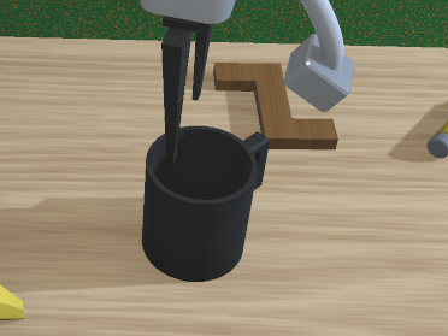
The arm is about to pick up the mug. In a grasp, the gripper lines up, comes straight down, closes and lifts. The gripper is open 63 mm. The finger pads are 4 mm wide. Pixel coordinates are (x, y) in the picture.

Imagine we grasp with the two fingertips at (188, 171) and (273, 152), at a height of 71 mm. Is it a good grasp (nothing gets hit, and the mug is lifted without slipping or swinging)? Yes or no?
Yes
